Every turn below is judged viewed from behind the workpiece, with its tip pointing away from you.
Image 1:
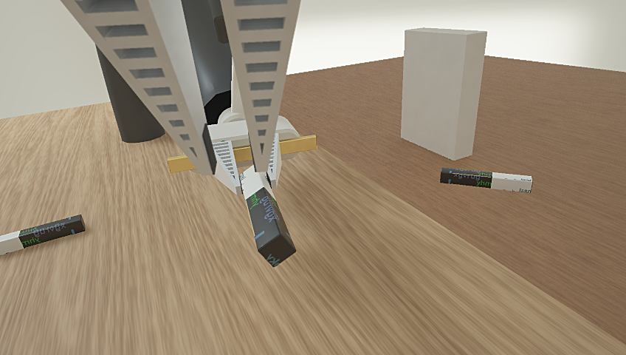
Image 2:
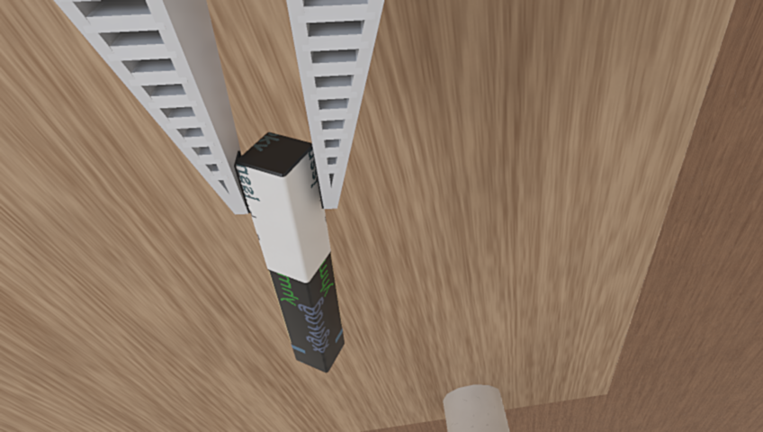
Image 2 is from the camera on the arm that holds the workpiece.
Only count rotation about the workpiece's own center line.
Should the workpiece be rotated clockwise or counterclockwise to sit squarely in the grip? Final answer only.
Counterclockwise
